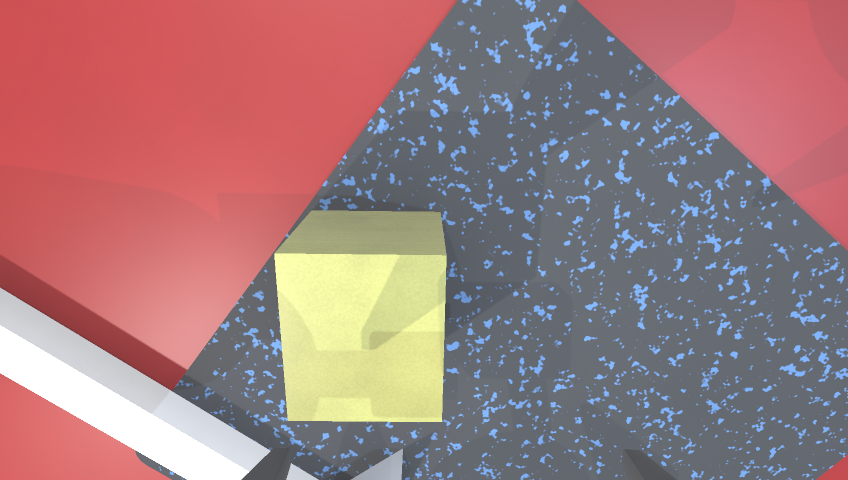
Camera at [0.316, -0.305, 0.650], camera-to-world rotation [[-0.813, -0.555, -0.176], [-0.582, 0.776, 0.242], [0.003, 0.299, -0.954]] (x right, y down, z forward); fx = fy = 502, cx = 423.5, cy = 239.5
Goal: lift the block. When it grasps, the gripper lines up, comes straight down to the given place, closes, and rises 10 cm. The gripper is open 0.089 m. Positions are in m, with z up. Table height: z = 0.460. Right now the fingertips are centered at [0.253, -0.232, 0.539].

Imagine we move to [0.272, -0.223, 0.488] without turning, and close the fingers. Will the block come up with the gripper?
Yes

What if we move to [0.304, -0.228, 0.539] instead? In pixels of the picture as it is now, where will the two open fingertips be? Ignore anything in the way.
[106, 366] and [459, 369]
